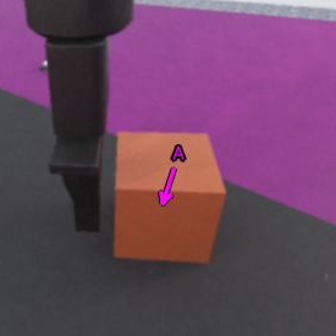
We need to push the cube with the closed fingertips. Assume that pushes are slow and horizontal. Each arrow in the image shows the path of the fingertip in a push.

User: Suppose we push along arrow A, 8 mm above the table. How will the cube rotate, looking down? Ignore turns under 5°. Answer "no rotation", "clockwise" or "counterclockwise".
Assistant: no rotation
